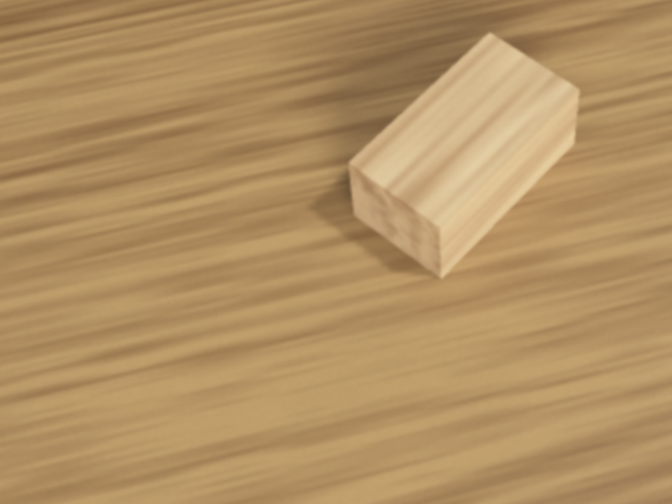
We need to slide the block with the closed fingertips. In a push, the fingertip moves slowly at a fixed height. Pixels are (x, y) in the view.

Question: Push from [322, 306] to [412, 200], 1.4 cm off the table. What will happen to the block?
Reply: It slides along with almost no turn.
